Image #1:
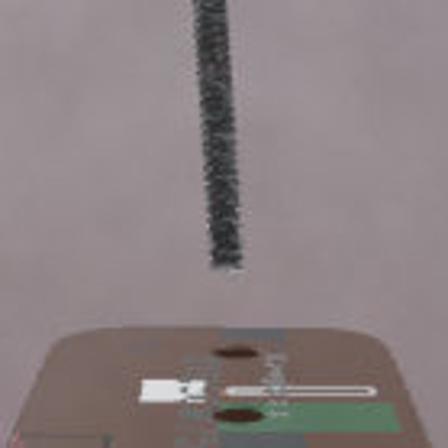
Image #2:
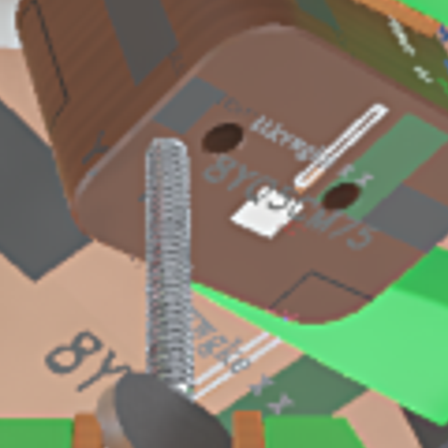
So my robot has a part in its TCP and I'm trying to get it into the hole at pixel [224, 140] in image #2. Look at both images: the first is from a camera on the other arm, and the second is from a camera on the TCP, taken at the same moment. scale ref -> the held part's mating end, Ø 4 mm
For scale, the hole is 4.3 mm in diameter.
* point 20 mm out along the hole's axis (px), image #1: [237, 136]
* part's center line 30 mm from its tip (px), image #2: [170, 387]
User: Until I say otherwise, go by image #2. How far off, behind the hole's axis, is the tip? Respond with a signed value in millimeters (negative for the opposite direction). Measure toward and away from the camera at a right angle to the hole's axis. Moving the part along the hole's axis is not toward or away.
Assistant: -7.5
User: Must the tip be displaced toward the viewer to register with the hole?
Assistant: no
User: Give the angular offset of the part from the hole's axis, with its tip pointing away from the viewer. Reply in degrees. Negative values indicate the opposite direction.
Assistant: +12
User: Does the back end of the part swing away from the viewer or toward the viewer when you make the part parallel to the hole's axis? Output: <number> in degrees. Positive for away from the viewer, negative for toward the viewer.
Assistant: +12
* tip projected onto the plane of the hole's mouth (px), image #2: [152, 113]
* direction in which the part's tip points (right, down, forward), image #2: [0.02, -0.52, 0.85]
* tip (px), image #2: [167, 152]
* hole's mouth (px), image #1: [236, 351]
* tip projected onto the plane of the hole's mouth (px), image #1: [227, 326]
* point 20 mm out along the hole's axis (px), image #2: [287, 292]
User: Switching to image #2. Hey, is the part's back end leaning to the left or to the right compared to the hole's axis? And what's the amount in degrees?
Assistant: left, 12 deg
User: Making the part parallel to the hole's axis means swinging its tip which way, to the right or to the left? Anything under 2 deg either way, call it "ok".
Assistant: left
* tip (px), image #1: [227, 271]
